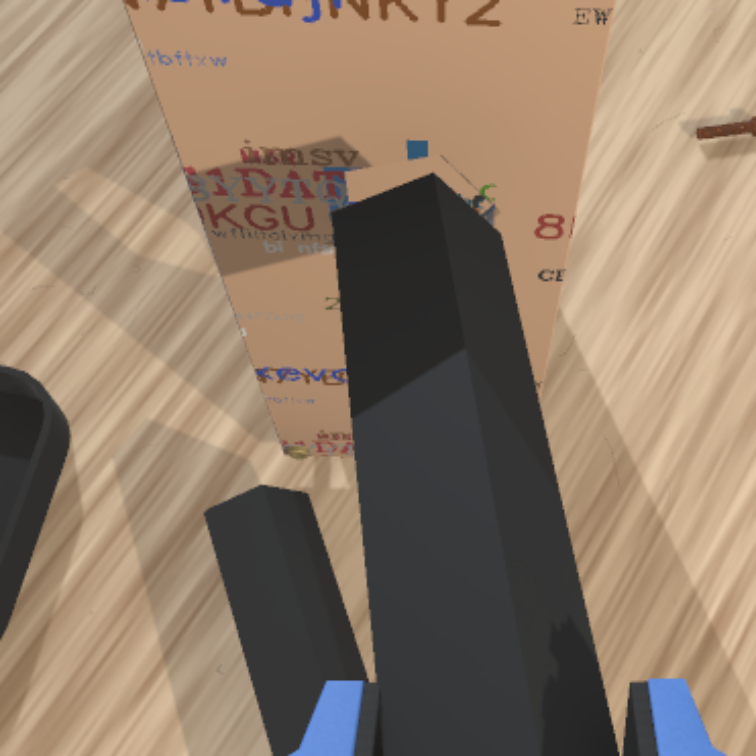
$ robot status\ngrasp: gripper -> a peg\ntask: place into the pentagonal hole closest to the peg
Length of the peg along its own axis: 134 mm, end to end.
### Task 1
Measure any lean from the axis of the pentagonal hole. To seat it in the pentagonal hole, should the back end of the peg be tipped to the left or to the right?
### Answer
left

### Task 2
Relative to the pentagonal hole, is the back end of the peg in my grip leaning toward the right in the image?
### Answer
Yes

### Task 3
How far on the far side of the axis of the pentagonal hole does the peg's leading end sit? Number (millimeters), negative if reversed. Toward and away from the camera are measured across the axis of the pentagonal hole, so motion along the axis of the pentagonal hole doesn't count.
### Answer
-15.7

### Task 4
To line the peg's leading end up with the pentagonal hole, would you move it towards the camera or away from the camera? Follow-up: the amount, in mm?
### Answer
Away, 15.7 mm

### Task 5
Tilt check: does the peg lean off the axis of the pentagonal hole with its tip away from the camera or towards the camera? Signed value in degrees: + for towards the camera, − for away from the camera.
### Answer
-13

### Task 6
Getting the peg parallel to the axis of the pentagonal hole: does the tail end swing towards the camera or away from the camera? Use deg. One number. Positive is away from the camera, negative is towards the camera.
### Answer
+13

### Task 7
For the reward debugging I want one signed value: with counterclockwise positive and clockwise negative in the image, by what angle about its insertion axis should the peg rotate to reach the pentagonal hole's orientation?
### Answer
-3°

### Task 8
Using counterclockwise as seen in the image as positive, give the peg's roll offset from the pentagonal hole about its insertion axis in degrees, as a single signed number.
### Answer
3
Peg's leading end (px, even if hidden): [411, 240]
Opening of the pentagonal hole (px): [414, 209]
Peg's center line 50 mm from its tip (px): [443, 442]
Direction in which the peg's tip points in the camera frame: [-0.16, -0.82, 0.55]
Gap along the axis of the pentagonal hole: 19.2 mm
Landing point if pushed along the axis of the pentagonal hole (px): [414, 161]
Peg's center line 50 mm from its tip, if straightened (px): [402, 475]
